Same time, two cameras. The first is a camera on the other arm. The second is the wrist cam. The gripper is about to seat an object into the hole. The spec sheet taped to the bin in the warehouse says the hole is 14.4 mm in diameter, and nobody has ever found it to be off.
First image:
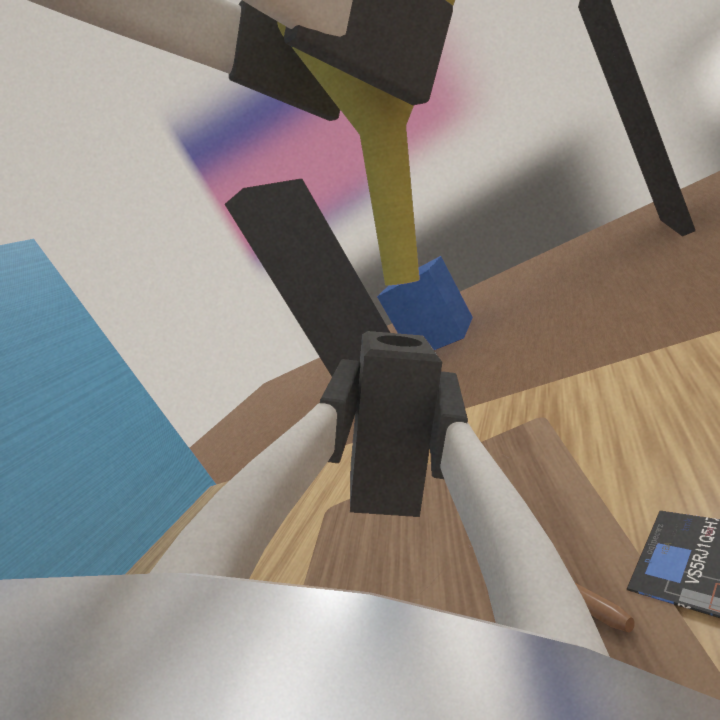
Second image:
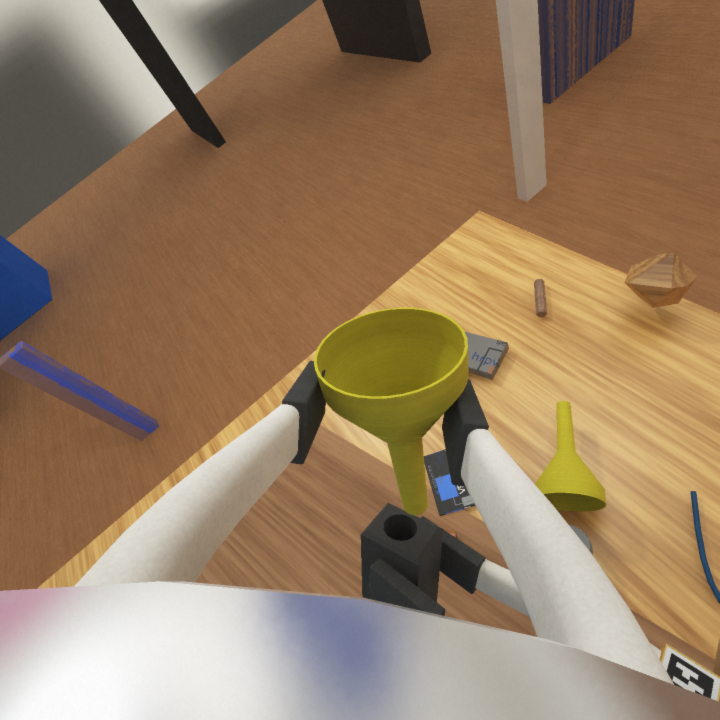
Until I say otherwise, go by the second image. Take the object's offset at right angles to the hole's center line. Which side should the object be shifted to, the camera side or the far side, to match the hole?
The far side, 5.4 mm.
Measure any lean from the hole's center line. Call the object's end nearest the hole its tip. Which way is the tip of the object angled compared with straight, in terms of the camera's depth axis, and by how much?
Away from the camera, 12°
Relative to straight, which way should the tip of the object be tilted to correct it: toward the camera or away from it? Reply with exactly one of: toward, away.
toward
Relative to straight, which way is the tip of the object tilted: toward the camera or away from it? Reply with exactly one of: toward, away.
away
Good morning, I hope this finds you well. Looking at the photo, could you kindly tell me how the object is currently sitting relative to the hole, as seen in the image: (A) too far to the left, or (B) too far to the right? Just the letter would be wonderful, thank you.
B
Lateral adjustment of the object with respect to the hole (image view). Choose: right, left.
Left
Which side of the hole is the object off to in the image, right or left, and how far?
Right, 5.8 mm
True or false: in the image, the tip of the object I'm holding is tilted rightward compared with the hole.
True
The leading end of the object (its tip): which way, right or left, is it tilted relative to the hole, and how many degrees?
Right, 8°
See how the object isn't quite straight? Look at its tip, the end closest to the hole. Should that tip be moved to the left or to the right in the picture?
Left
